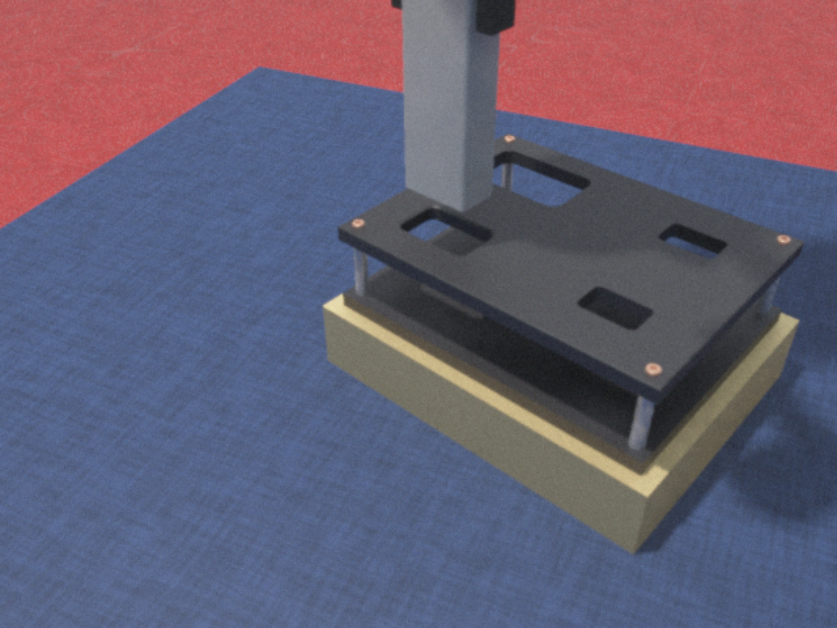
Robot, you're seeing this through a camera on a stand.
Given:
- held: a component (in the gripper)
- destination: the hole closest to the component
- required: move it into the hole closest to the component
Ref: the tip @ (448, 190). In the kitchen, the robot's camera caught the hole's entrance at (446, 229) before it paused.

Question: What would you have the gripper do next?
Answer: It's lined up and straight, so push it straight in.

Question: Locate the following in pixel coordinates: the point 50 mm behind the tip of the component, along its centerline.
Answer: (450, 50)

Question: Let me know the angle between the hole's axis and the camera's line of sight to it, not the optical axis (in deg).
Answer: 58 deg

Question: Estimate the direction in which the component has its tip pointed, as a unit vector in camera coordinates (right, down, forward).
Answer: [0.01, 0.79, 0.61]

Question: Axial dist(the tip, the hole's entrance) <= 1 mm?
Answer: No

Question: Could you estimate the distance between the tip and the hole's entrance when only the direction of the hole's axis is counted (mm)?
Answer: 15.9 mm

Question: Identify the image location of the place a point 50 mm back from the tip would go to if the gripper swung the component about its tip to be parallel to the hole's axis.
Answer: (450, 50)

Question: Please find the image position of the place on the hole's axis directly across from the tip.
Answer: (446, 190)

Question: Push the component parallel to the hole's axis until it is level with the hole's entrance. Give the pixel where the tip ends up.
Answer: (447, 228)
